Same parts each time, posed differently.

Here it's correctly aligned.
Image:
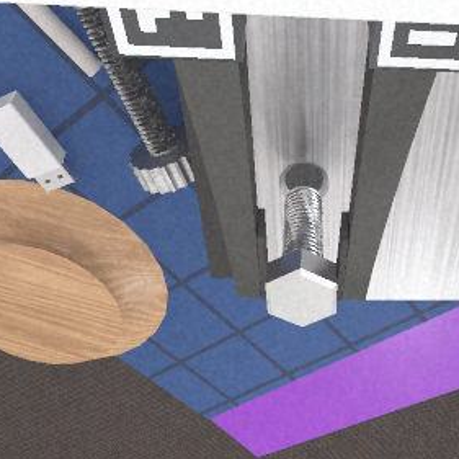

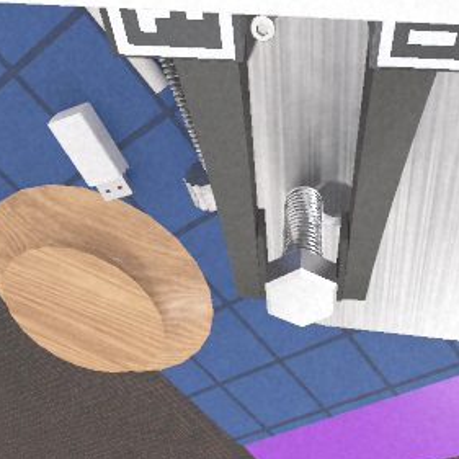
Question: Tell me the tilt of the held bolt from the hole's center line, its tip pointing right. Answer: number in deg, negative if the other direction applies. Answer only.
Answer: -10
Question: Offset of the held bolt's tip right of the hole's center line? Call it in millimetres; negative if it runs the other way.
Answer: -7.8
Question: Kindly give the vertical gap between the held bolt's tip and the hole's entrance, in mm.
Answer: 0.9 mm

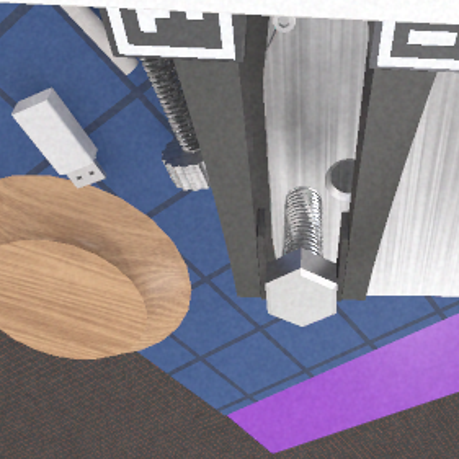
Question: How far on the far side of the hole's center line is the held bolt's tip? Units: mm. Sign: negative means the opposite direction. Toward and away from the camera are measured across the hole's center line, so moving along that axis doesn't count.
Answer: -1.8
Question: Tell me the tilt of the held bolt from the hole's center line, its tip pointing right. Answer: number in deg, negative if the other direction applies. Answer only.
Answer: 0
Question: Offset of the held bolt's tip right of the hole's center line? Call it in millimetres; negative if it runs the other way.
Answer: -12.1
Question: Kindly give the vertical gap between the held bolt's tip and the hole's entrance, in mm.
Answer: 11.5 mm

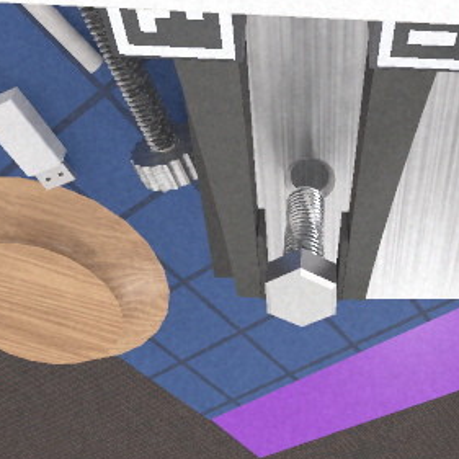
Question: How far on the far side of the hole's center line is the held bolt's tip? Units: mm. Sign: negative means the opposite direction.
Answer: 2.6
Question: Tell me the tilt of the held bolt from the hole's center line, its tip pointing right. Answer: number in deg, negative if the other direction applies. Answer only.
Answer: 1
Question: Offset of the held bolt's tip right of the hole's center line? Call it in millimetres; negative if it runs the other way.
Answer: -0.9
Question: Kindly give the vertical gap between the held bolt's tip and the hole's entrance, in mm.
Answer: 5.7 mm

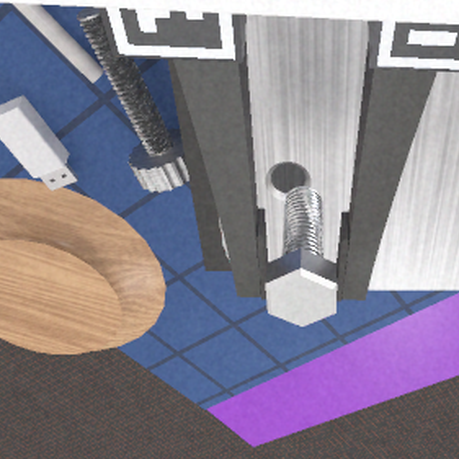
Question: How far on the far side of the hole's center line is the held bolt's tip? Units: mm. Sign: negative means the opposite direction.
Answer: -9.8
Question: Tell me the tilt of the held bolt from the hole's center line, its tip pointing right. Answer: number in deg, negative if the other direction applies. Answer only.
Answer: 0
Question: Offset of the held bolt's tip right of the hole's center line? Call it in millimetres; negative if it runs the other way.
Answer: 4.3
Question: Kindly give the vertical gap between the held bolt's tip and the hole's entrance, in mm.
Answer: 22.6 mm
